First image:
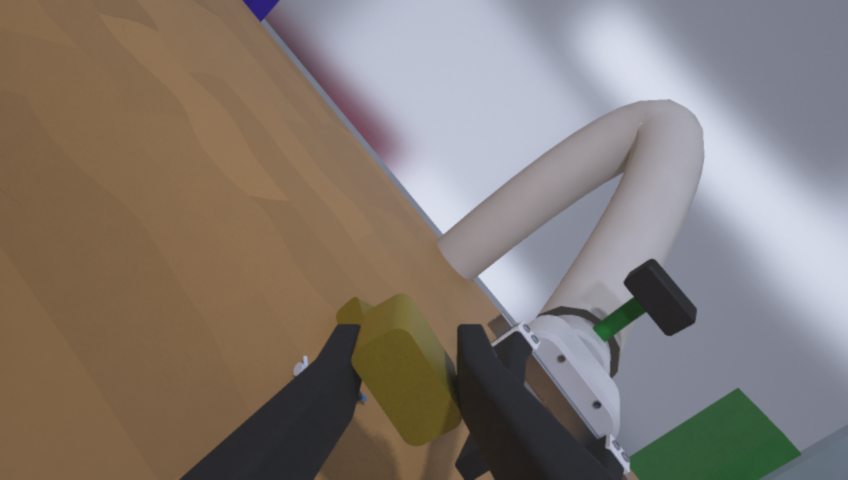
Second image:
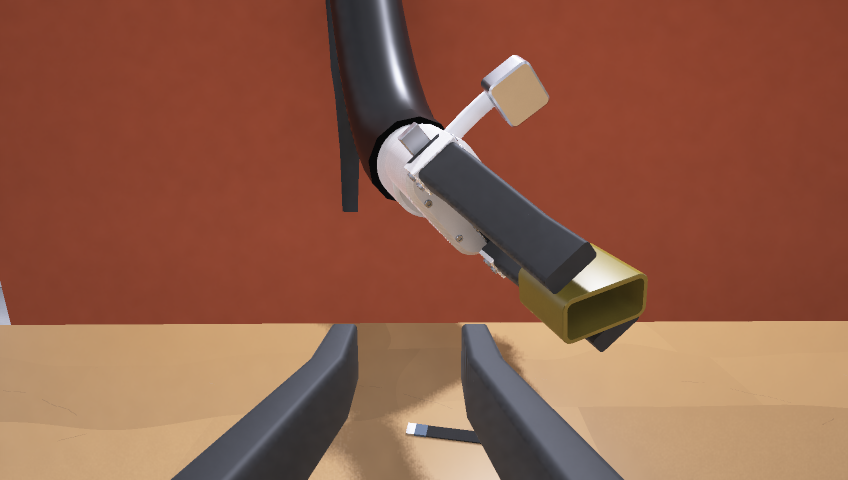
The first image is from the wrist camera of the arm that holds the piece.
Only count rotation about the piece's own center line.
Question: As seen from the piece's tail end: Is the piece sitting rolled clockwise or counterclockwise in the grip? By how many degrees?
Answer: counterclockwise, 30.5 degrees

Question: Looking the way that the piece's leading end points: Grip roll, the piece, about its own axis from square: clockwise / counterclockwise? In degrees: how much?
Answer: counterclockwise, 30.5 degrees

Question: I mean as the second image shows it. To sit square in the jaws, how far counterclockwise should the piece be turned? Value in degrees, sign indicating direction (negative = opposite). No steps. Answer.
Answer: 30.5

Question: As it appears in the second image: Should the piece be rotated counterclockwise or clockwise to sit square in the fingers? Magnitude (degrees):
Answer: counterclockwise, 30.5 degrees
